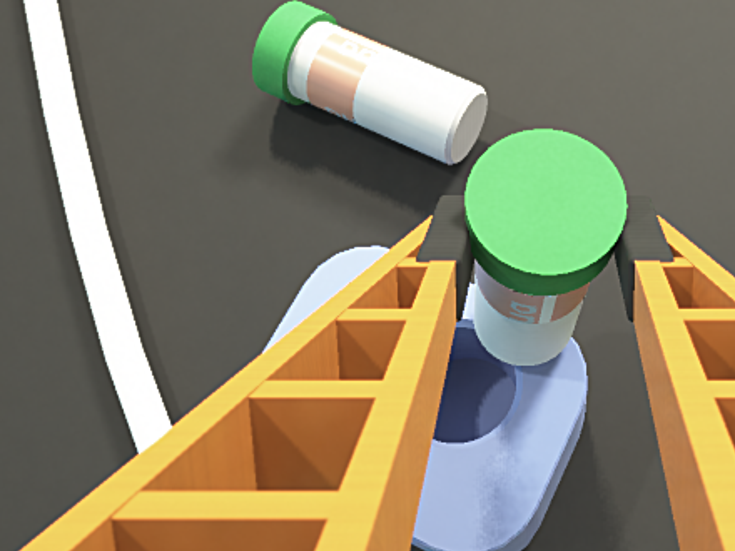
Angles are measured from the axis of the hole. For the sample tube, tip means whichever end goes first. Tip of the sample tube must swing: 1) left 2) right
2

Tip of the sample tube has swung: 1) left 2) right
1

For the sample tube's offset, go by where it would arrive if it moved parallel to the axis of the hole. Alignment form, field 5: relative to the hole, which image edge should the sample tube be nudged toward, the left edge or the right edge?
Left edge

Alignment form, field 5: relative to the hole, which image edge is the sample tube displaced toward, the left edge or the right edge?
Right edge

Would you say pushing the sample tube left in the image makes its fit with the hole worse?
No

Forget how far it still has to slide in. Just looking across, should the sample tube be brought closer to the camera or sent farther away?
closer

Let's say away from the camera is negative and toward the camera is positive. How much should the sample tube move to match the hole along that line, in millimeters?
+7 mm

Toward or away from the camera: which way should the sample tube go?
Toward the camera
